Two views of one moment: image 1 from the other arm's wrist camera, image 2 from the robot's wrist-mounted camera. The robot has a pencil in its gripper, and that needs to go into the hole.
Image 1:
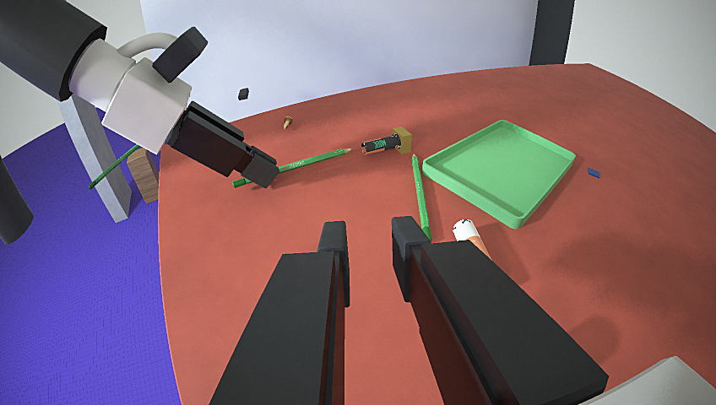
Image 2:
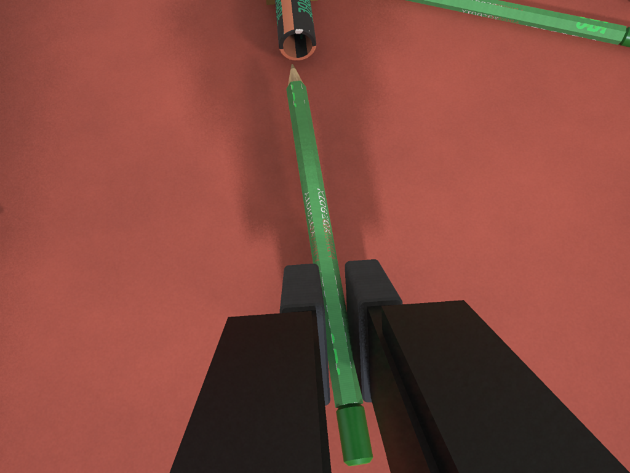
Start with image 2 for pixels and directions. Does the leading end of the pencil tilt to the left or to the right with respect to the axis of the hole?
Left
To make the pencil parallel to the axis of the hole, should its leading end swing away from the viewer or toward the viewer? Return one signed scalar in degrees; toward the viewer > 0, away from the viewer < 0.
-1
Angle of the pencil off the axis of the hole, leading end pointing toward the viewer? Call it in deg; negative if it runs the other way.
1
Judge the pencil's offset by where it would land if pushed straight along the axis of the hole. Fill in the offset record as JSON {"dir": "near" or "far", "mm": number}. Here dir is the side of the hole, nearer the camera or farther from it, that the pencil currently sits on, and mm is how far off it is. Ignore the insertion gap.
{"dir": "near", "mm": 1.5}
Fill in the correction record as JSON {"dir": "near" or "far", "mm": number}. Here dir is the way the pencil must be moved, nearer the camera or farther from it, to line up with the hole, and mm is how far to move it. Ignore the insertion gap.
{"dir": "far", "mm": 1.5}
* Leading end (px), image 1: (353, 148)
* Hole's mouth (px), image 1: (363, 148)
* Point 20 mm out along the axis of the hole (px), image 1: (347, 152)
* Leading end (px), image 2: (292, 64)
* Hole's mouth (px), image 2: (297, 46)
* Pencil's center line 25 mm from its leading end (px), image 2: (300, 115)
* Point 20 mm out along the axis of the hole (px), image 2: (301, 82)
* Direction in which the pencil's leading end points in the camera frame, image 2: [-0.14, -0.87, 0.47]
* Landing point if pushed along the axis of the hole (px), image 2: (290, 43)
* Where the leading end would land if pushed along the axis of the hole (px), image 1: (362, 146)
